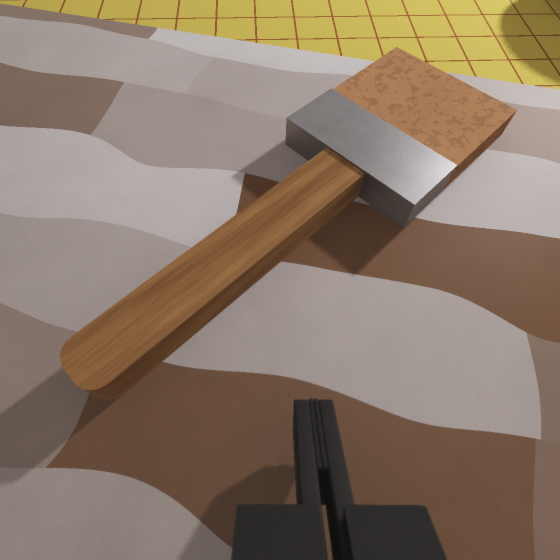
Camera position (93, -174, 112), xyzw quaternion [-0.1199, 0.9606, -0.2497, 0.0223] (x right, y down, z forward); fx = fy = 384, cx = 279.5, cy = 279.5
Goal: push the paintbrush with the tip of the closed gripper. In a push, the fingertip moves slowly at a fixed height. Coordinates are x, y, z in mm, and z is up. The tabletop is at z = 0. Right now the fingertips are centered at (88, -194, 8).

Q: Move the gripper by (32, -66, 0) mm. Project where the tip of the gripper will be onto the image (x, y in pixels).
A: (259, 197)

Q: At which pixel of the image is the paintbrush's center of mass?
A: (348, 167)

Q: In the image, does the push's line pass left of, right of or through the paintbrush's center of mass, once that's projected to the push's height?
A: Left of it

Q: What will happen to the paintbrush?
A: It slides, and turns clockwise by about 15° (seen from above).

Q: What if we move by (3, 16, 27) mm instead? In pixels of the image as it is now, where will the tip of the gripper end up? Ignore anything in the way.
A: (289, 474)
